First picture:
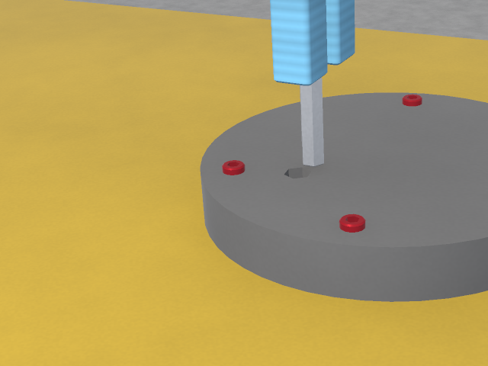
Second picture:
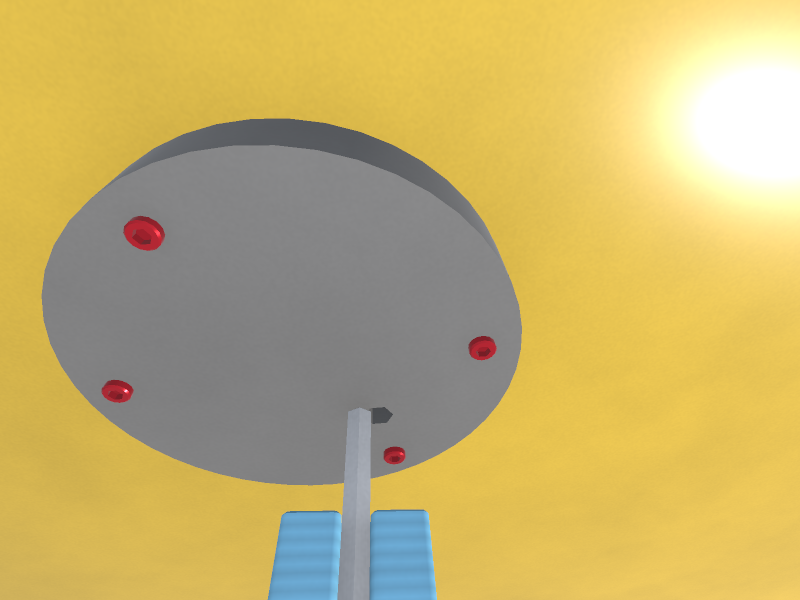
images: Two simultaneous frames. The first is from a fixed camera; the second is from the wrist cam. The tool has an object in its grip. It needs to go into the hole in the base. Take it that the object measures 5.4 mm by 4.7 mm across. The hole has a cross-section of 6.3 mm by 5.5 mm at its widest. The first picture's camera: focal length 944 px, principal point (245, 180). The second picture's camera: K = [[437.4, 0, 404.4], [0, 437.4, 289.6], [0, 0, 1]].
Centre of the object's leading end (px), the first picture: (313, 162)
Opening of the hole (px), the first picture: (297, 172)
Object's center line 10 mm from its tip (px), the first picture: (311, 121)
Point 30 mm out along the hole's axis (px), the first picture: (292, 43)
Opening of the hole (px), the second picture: (378, 415)
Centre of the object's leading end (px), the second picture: (359, 414)
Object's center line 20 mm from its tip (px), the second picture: (356, 510)
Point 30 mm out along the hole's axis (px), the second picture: (380, 571)
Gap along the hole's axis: 1.1 mm
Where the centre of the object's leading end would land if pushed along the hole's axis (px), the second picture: (359, 410)
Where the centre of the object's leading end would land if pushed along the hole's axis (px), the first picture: (313, 167)
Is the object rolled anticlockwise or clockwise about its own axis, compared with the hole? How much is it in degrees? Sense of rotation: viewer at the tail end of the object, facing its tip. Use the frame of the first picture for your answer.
22 deg anticlockwise
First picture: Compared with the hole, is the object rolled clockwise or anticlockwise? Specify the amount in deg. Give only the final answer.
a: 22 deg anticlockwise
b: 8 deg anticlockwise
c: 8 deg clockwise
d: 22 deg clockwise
a
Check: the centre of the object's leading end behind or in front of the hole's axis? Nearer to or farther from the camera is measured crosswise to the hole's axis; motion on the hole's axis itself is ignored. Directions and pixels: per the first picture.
Behind
